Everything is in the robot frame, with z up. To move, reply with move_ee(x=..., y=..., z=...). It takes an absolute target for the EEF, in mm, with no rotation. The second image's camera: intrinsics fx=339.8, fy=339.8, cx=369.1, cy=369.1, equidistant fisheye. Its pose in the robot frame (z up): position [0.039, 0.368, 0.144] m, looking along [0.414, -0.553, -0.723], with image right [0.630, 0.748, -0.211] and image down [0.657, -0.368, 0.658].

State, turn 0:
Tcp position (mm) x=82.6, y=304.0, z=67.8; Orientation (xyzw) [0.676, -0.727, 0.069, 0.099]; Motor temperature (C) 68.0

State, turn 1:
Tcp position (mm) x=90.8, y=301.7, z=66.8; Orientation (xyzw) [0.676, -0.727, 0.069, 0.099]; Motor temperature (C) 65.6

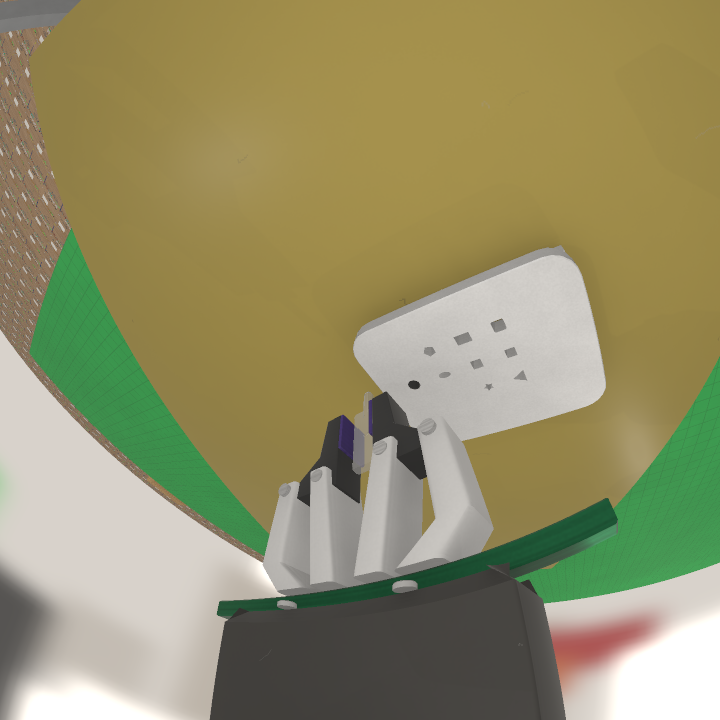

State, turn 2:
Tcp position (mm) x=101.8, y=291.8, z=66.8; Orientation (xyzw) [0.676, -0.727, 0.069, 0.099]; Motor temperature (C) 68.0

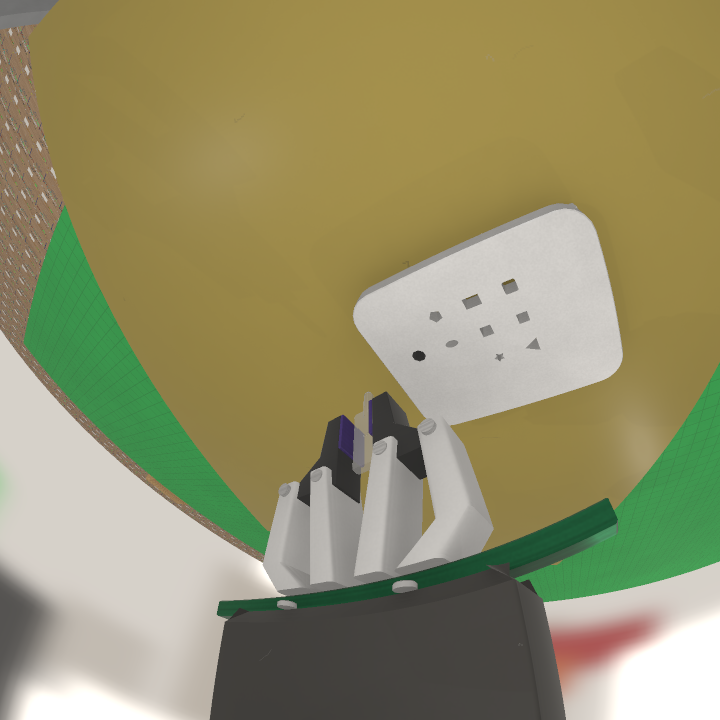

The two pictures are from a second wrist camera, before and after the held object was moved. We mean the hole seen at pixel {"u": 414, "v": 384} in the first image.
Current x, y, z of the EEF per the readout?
x=101.8, y=291.8, z=66.8
